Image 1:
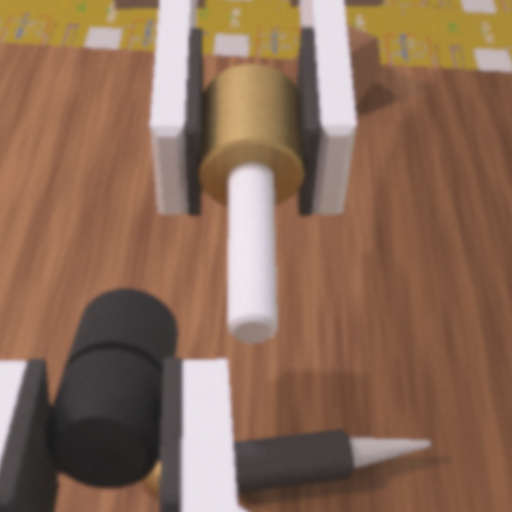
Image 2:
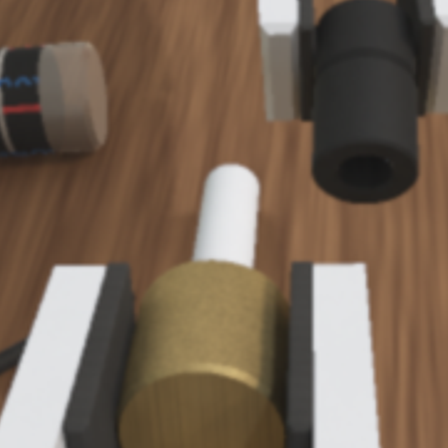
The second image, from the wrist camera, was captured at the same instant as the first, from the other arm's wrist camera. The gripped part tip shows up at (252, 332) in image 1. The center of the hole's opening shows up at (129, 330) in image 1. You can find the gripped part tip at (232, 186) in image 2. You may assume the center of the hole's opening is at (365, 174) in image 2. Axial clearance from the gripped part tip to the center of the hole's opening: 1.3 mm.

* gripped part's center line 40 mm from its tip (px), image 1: (250, 109)
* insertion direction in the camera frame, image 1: [-0.08, 0.51, -0.85]
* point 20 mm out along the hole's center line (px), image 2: (366, 327)
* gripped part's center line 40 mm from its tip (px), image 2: (203, 420)
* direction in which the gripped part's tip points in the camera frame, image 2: [0.01, -0.52, 0.85]
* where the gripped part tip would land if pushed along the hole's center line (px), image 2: (232, 176)
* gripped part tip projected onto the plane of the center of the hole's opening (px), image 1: (252, 338)
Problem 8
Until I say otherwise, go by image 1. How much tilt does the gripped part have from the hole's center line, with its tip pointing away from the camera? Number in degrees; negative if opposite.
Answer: 24
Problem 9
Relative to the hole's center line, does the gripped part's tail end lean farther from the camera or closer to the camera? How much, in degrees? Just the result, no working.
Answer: closer, 24 degrees
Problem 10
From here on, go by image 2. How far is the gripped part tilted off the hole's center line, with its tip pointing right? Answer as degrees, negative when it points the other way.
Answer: -1
